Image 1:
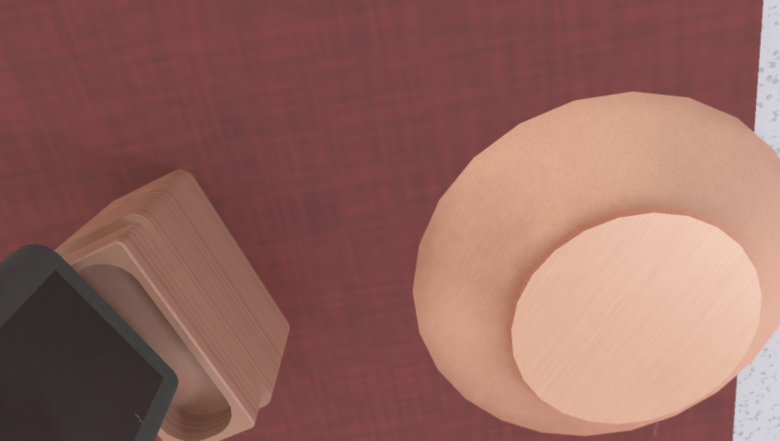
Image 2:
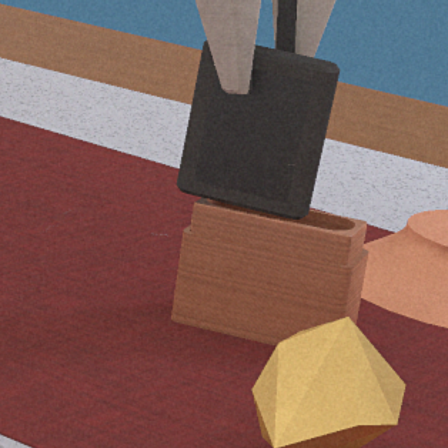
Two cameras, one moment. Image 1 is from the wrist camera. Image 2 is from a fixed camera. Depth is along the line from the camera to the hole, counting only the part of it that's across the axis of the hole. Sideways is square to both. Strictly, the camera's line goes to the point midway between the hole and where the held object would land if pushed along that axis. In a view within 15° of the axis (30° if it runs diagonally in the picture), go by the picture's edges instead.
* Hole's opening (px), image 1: (150, 359)
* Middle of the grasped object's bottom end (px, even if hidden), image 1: (98, 325)
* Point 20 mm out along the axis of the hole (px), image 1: (108, 427)
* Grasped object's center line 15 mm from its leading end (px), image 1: (63, 375)
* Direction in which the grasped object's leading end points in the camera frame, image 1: [-0.03, -0.43, 0.90]
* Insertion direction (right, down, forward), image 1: [-0.01, -0.39, 0.92]
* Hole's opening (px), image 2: (280, 211)
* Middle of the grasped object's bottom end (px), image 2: (241, 202)
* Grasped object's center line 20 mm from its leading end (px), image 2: (254, 140)
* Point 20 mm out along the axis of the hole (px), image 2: (290, 148)
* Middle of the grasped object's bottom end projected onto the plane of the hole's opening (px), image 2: (240, 206)
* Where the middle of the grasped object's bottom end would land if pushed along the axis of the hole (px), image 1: (101, 321)
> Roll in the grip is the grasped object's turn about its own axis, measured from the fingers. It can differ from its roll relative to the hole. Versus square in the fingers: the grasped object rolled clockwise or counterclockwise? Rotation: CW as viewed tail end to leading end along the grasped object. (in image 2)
Counterclockwise
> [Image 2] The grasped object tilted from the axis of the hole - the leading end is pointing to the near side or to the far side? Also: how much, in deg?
1° to the far side
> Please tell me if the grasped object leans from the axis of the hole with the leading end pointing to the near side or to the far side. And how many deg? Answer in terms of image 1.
1° to the near side
